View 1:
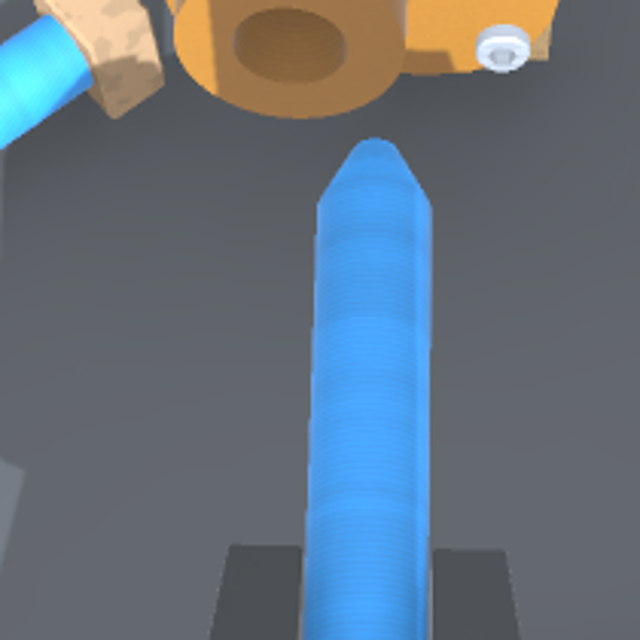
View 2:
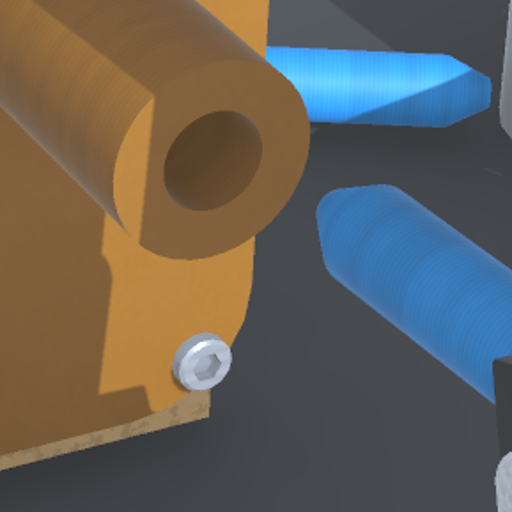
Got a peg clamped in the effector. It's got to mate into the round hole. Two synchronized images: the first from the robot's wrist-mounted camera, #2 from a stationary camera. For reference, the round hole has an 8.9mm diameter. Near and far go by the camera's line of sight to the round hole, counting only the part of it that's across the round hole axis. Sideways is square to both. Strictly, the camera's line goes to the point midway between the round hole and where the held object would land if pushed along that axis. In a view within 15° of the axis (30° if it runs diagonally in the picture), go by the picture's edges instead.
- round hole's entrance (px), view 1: (289, 47)
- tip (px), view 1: (375, 153)
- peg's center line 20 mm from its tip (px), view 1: (370, 386)
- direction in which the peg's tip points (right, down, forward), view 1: [0.02, -0.95, 0.30]
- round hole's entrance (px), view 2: (213, 161)
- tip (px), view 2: (335, 209)
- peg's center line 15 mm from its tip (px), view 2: (437, 287)
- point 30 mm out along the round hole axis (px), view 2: (407, 340)
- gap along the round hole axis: 8 mm
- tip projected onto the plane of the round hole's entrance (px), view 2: (286, 165)
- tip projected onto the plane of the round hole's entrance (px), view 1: (378, 63)
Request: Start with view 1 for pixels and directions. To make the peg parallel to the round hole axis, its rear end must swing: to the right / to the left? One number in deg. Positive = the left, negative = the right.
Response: 1
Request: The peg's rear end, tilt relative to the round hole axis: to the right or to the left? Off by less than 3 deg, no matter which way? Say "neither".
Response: neither
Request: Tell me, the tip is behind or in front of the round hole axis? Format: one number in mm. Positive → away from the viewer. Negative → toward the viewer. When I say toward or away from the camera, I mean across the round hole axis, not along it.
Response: 1
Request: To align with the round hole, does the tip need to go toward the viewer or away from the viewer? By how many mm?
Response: 1 mm toward
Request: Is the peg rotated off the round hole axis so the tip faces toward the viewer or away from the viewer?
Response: away
